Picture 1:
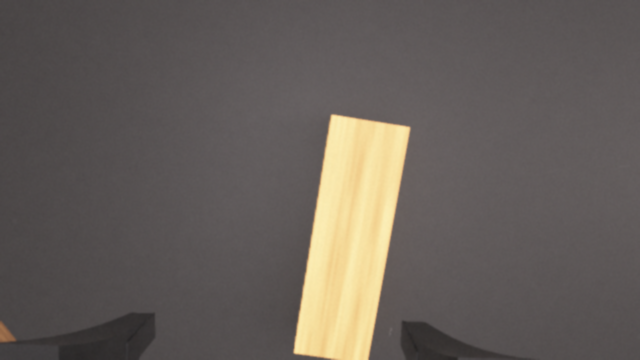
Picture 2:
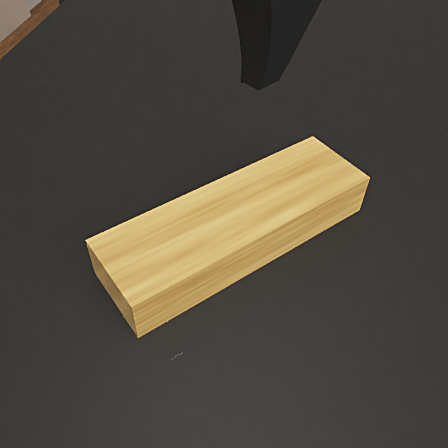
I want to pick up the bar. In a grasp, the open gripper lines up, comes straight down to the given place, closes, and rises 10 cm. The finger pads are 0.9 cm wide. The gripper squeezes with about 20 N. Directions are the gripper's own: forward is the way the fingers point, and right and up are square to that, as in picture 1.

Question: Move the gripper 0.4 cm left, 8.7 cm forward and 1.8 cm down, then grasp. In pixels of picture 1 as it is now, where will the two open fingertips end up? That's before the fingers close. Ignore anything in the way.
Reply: [212, 279] and [357, 284]

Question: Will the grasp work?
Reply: No.
